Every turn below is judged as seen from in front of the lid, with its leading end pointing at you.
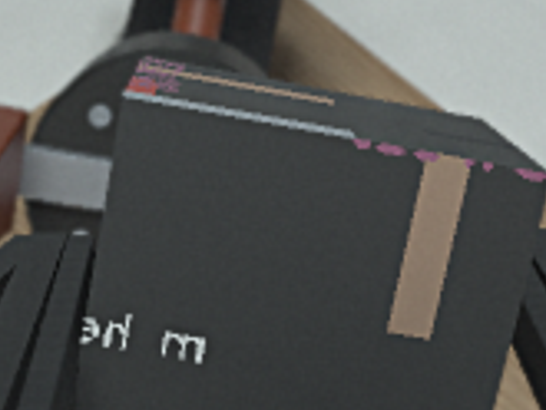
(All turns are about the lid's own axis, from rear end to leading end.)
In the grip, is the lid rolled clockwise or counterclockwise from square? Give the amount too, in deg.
Counterclockwise, 11 degrees
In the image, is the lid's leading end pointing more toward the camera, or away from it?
Away
